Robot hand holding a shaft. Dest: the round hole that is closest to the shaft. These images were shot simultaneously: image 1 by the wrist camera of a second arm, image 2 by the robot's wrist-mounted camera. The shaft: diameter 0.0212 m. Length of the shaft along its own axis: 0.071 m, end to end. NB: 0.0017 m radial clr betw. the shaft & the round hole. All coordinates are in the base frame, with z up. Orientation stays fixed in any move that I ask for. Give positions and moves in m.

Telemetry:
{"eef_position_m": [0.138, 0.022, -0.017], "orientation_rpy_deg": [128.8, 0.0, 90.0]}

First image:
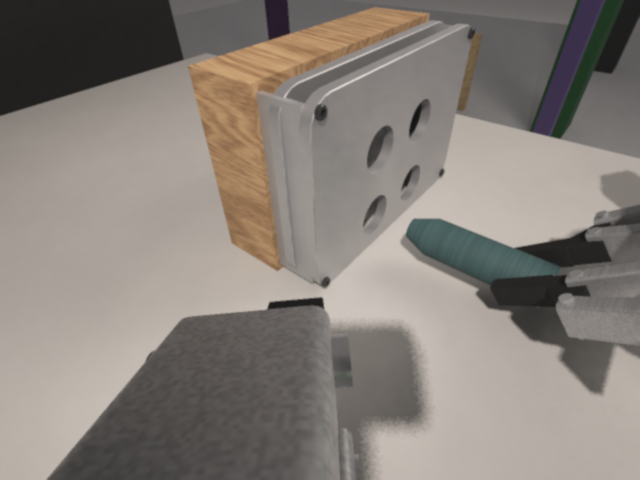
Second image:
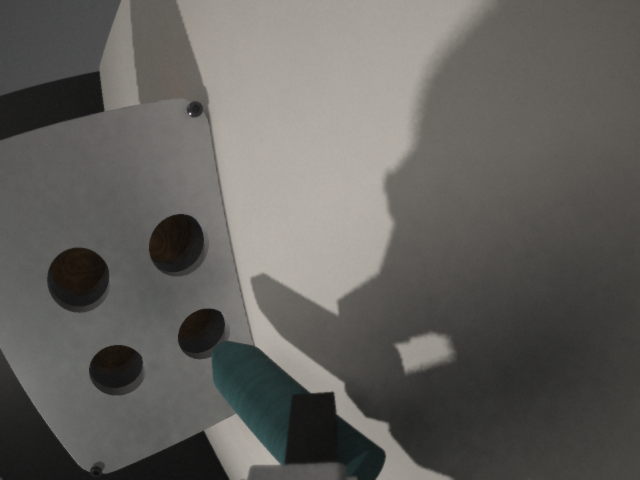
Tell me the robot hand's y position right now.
0.022
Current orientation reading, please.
[128.8, 0.0, 90.0]
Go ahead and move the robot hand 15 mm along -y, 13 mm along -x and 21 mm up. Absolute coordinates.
[0.125, 0.007, 0.004]
